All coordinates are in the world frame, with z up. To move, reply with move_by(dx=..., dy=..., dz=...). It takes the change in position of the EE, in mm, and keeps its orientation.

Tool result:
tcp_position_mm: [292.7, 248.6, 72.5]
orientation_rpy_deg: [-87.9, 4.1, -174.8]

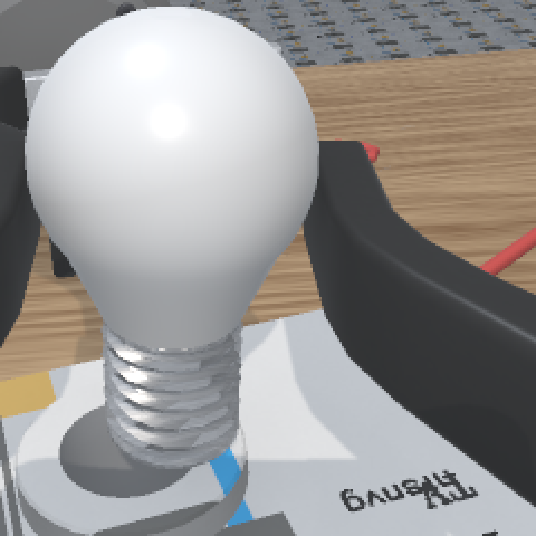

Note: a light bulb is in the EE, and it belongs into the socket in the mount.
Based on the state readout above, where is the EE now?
[292.7, 248.6, 72.5]
